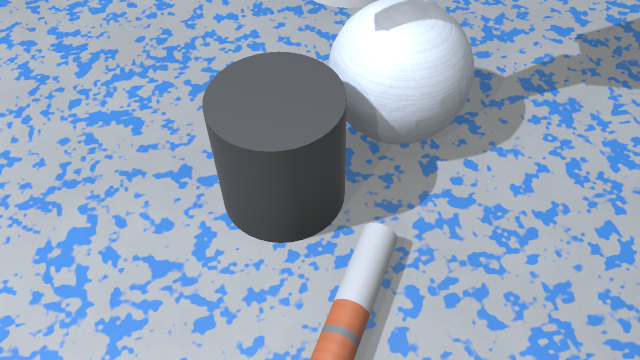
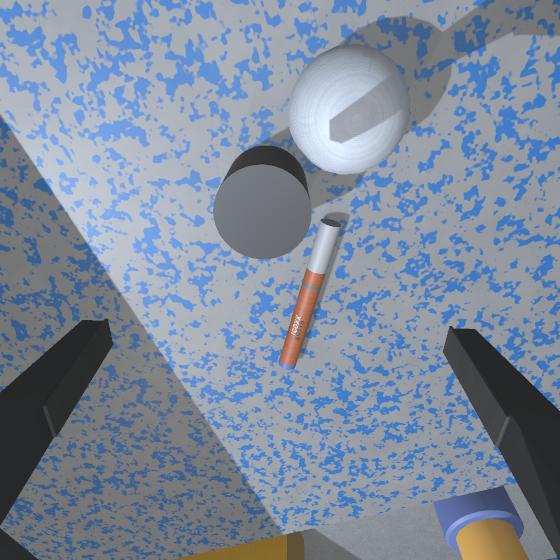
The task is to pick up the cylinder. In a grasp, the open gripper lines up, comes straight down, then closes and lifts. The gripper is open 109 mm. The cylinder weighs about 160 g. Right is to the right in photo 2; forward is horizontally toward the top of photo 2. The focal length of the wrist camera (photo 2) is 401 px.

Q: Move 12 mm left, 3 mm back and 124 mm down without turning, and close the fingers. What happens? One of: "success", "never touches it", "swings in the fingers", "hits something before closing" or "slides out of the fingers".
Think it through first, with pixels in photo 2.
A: Open fingertips: (170, 214) and (351, 218)
Their height above the table: 66 mm
Way in: clear.
Between the pads: nothing. They close 3 mm short of it.
Answer: never touches it

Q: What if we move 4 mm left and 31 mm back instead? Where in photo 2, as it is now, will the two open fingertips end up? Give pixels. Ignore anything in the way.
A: (117, 401) and (419, 408)

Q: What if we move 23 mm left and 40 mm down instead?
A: (91, 275) and (355, 281)

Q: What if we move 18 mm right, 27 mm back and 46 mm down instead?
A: (200, 322) and (438, 328)

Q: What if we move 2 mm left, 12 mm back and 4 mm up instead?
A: (106, 367) and (437, 374)

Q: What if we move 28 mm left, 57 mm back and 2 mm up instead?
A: (66, 454) and (347, 460)

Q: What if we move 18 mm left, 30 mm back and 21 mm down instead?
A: (100, 360) and (367, 366)

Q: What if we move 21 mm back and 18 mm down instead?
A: (139, 348) and (418, 354)

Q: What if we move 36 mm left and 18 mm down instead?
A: (30, 302) and (328, 308)
